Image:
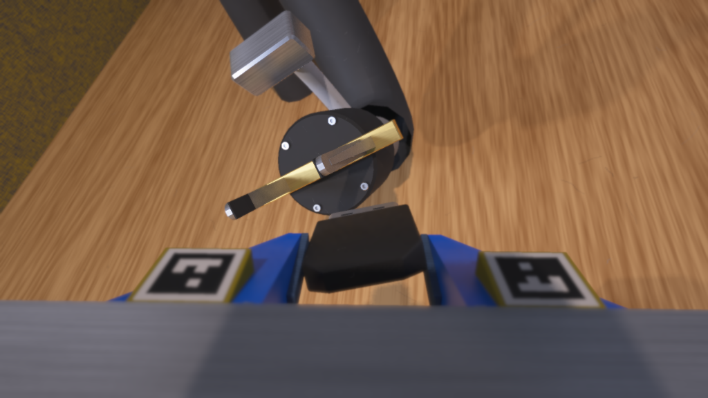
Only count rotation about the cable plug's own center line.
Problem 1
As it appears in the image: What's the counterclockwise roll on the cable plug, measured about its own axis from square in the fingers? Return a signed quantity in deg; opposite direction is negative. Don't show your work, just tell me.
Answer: 12
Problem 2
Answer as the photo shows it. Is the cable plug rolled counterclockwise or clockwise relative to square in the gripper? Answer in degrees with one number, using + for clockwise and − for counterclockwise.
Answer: -12
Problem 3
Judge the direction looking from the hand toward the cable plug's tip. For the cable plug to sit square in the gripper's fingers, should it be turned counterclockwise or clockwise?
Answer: Clockwise
